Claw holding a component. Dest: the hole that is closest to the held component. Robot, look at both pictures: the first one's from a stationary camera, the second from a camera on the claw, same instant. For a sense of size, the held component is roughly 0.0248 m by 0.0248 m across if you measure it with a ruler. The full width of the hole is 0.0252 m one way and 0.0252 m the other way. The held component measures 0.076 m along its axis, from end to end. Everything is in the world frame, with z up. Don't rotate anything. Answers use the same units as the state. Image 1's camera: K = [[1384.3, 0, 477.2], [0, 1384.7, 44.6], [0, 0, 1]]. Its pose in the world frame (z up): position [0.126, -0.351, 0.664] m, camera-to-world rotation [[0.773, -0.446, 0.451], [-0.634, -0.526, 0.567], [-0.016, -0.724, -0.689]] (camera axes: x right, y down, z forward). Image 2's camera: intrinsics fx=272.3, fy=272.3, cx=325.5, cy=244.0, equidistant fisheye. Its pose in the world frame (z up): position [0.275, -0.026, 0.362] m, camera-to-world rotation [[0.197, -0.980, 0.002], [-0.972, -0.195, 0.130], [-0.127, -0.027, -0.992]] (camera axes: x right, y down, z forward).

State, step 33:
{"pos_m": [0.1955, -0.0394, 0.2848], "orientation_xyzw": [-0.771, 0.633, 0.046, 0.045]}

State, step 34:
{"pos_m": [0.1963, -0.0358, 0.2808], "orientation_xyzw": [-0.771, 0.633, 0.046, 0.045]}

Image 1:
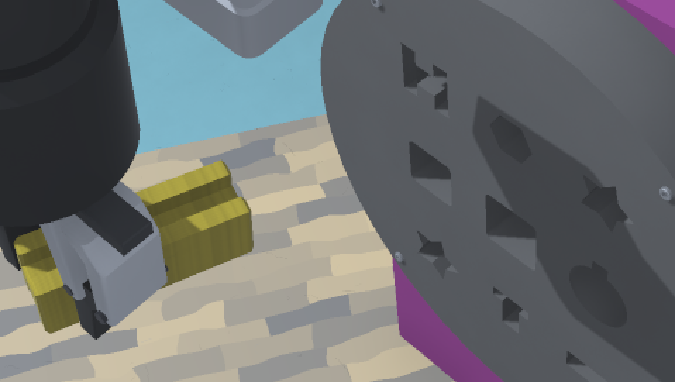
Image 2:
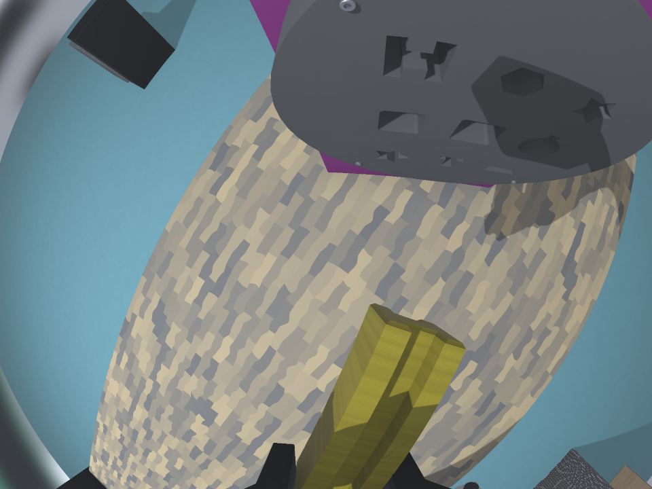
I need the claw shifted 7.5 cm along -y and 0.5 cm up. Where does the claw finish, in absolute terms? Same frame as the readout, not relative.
[0.1963, -0.1108, 0.2858]
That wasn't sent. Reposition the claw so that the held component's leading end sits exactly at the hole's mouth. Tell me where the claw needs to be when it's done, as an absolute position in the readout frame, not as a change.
[0.2885, -0.0246, 0.2753]
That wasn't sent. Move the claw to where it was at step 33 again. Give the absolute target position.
[0.1955, -0.0394, 0.2848]
